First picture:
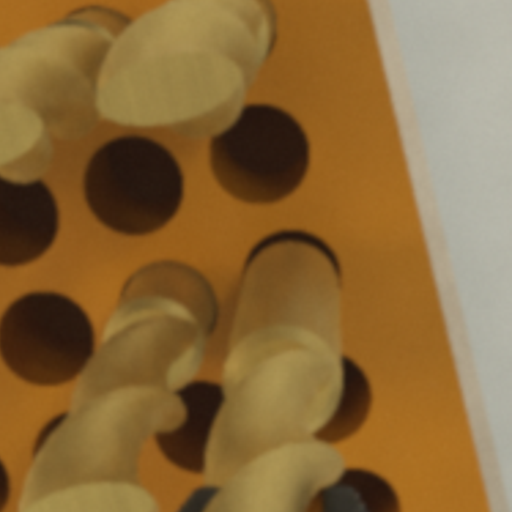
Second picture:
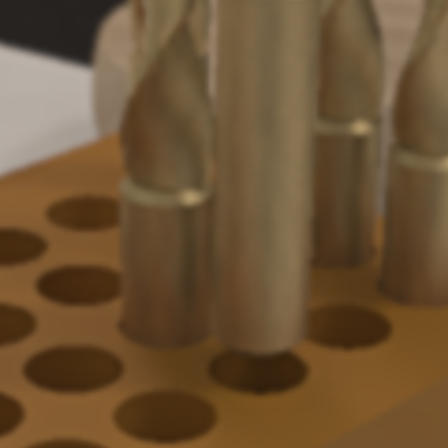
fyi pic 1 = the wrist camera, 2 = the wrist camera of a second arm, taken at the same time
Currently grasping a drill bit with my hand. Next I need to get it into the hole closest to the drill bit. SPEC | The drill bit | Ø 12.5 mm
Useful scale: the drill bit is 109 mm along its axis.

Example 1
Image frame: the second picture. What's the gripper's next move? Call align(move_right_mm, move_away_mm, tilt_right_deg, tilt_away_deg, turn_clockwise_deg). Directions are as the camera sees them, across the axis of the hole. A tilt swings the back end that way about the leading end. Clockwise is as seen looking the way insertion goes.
align(0.1, 0.0, 0, 0, 0)
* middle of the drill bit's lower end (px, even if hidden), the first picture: (291, 286)
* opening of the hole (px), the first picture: (291, 278)
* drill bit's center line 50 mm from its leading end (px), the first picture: (281, 388)
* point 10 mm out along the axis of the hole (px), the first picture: (290, 294)
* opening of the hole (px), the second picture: (258, 369)
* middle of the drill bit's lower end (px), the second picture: (259, 337)
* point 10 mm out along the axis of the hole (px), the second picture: (260, 301)
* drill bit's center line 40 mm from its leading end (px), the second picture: (268, 43)
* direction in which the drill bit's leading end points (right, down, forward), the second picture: [-0.02, 0.86, 0.51]
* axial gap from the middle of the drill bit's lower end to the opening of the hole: 5 mm
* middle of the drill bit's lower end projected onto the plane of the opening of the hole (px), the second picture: (258, 369)
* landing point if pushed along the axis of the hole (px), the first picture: (291, 279)

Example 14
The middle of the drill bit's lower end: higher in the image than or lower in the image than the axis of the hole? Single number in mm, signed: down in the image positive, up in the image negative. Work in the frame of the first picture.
0
